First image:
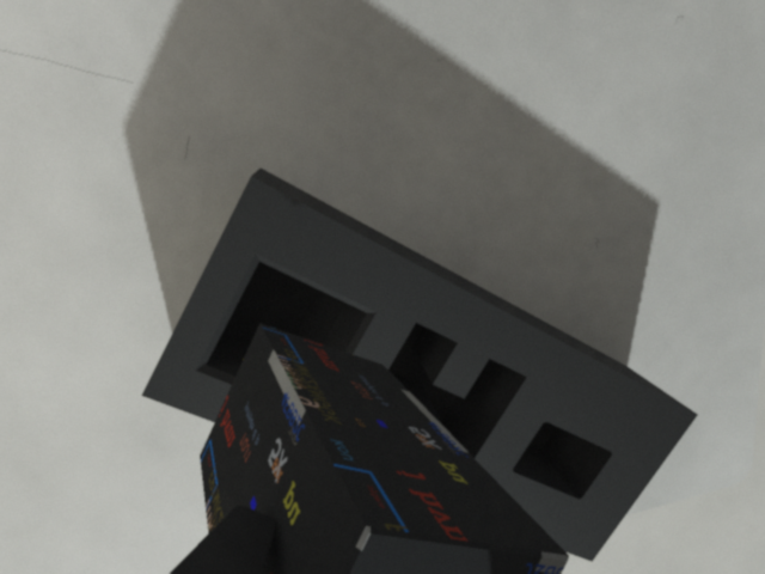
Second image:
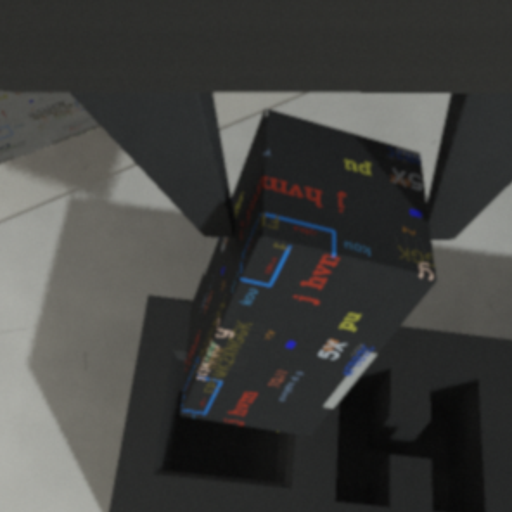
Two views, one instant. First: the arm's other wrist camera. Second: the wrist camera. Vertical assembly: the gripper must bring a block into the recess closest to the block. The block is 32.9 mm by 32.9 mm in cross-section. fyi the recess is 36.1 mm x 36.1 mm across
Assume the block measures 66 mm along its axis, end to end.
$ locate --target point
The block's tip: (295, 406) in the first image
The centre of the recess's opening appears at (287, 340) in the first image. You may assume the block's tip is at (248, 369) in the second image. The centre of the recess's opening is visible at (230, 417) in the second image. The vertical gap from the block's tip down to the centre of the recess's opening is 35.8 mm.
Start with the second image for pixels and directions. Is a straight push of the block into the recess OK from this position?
No. Swing the block's tail end 10.9° left and 7.2° closer to the camera, pivoting on its tip. Shift the block 3.0 mm left. Then push it straight in.
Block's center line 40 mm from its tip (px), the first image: (351, 519)
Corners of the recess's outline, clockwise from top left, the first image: (259, 262), (368, 315), (313, 411), (204, 367)
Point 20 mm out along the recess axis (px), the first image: (286, 369)
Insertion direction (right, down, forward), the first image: [-0.18, -0.28, 0.94]
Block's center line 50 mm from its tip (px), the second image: (317, 245)
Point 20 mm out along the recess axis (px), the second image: (233, 390)
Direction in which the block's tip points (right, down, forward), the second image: [-0.32, 0.50, 0.81]
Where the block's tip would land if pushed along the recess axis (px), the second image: (239, 420)
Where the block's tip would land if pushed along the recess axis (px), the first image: (295, 347)
